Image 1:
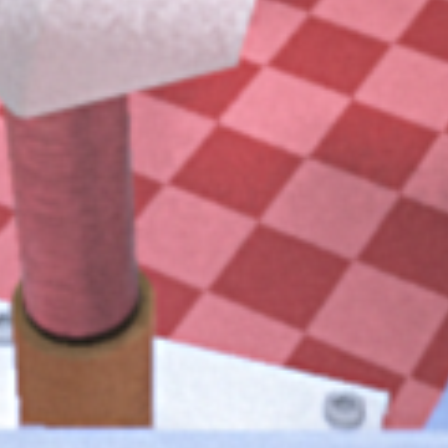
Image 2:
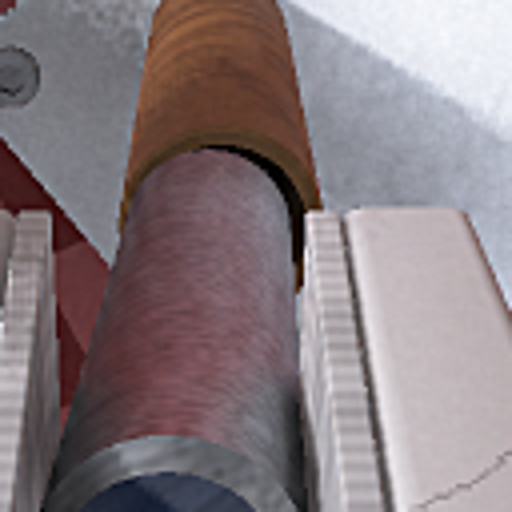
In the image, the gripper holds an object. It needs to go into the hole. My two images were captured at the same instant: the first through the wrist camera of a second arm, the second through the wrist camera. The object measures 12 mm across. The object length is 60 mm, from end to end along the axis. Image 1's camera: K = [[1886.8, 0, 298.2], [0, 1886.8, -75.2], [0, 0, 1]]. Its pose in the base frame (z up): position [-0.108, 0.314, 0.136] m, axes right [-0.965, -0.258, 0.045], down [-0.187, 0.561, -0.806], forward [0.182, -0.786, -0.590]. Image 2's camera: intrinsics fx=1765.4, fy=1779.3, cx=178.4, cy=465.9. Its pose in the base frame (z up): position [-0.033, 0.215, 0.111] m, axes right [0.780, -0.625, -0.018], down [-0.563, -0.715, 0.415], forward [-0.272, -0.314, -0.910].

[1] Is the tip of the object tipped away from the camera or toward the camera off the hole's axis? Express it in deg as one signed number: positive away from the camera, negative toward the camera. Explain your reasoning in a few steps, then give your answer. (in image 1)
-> If it were straight, the object would be seen about 43° from end-on
It's seen about 40° from end-on
Its rear end leans 43 - 40 = 3° toward the camera, so its tip points away from the camera
=> 3
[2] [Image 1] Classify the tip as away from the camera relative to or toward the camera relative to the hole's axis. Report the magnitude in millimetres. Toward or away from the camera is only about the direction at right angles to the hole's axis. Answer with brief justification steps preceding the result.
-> Image 1: tip at [81, 296], hole at [82, 301]
Image 2: tip at [208, 228], hole at [221, 229]
Let g be the gap along the axis, d the offset away from image 1's camera, and s the offset to the right in image 1
s ≈ -0.1 mm
In image 1 it looks 0.4 mm out along the axis: 0.68 g + 0.74 d = 0.4
In image 2 it looks -0.9 mm across the axis (right is positive): 0.86 d - 0.52 s = -0.9
Solving: g = 1.8 mm, d = -1.1 mm
=> toward, 1.1 mm
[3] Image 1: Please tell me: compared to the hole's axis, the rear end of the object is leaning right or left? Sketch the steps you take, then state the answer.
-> Tip at [81, 296]
20 mm back along its center line: [70, 164]
If it were straight, that would be at [77, 157]
The difference has a component of 6.3 px left
At about 10.19 px/mm, that's 6.3 / 10.19 = 0.6 mm
Its rear end leans asin(0.6 / 20) = 2° that way, so its tip points right
=> left
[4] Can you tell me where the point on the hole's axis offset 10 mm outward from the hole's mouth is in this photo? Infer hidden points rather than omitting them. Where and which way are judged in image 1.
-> [80, 234]
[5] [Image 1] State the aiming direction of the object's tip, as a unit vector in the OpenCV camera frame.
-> [-0.02, 0.78, 0.63]
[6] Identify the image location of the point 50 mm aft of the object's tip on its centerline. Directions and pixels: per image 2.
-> [179, 488]
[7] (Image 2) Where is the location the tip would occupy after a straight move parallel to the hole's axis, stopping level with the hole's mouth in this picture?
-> [208, 220]
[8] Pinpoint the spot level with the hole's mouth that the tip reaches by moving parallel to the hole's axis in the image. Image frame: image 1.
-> [82, 309]
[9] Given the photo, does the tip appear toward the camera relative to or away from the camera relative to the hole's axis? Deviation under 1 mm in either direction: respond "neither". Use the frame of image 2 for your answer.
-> neither
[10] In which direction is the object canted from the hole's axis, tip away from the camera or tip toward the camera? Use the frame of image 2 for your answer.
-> away
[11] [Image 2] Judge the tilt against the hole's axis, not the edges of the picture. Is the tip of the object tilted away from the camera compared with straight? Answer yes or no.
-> yes
